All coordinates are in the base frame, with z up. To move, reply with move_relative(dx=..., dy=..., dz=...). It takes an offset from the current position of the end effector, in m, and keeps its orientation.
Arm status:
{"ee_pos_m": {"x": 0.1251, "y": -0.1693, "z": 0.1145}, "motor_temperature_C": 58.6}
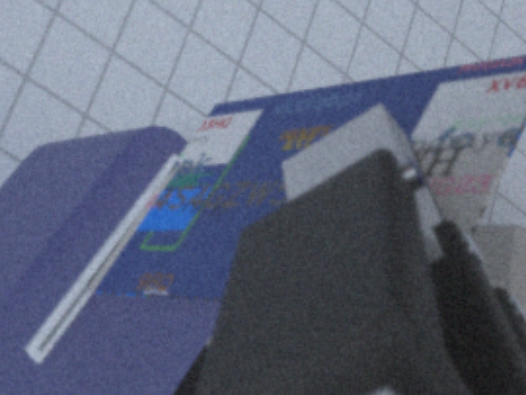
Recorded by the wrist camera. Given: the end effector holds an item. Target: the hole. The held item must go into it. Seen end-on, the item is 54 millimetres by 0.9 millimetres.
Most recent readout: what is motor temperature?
58.6 C
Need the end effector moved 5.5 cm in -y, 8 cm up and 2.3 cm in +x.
move_relative(dx=0.0230, dy=-0.0550, dz=0.0800)
